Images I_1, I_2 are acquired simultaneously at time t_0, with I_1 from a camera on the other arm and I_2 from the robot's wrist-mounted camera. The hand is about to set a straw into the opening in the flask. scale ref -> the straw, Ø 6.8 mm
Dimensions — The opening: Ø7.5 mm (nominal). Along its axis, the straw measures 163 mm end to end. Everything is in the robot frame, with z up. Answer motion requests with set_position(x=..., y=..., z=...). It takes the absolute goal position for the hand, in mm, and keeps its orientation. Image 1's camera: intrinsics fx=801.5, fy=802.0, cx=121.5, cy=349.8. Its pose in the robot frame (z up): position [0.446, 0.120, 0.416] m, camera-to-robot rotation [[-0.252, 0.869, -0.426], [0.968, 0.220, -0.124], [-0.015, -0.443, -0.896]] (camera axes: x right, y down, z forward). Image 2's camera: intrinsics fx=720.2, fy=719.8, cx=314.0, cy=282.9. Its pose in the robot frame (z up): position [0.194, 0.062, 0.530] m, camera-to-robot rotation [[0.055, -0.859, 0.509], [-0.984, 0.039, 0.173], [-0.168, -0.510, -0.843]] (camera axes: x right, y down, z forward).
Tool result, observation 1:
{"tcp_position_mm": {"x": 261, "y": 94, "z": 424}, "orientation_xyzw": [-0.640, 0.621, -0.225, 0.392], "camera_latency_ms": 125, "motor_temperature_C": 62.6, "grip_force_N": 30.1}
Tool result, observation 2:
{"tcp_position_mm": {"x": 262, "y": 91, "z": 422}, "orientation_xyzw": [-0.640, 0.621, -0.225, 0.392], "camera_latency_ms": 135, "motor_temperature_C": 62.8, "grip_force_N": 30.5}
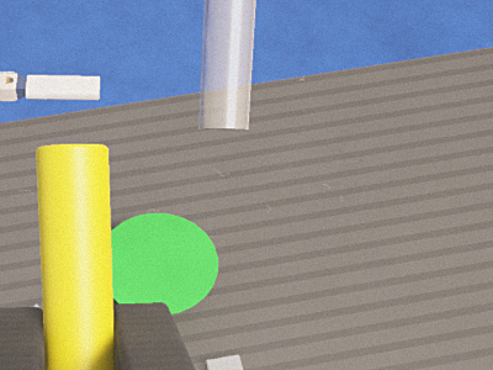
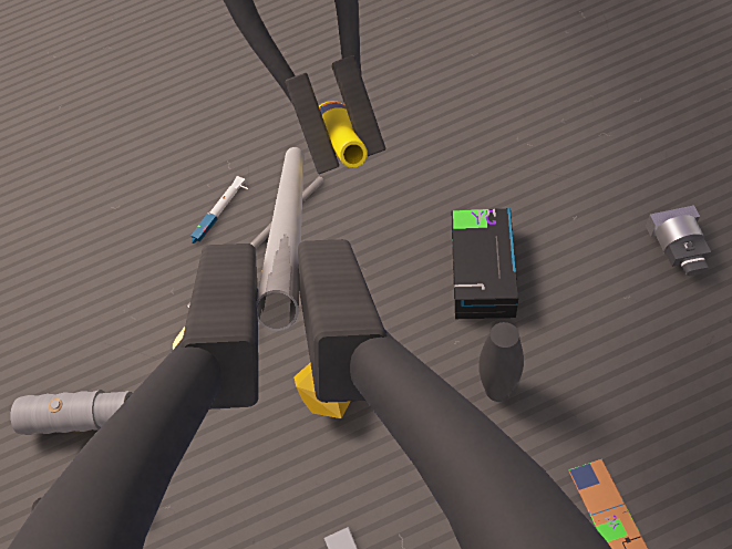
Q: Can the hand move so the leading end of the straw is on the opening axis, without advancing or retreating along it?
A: set_position(x=265, y=70, z=417)

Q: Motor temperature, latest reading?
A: 62.8 C
